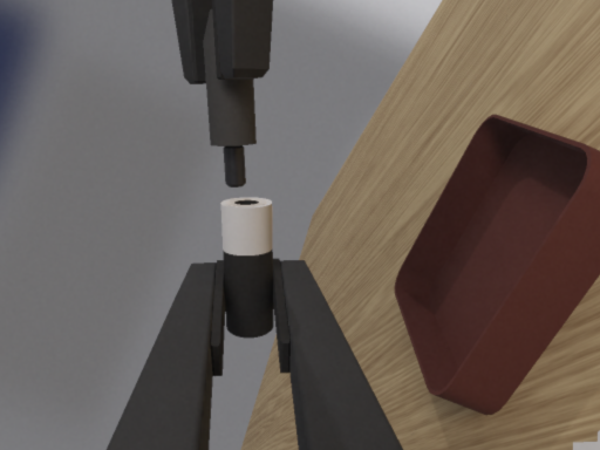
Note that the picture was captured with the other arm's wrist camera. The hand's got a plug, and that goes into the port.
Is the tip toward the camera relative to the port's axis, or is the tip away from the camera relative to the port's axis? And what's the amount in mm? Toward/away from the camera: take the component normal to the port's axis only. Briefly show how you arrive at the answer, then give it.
Tip at [235, 186], port at [246, 202]
Gap along the axis ≈ 2.5 mm
Pushed straight in, it lands at [236, 195]
Its miss has a component of 7.2 px away from the camera
Scale that way ≈ 0.78 px/mm
Offset = 7.2 / 0.78 = 9.2 mm
So: away, 9.2 mm
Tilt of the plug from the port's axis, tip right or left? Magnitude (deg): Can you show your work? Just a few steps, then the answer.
Tip at [235, 186]
20 mm back along its center line: [231, 108]
If it were straight, that would be at [233, 108]
The difference has a component of 1.7 px left
At about 3.92 px/mm, that's 1.7 / 3.92 = 0.4 mm
Its tail end leans asin(0.4 / 20) = 1° that way, so its tip points right
So: right, 1 degree
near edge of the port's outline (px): [246, 205]
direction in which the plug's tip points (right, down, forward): [0.03, 0.96, 0.28]
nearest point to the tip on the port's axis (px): [246, 192]
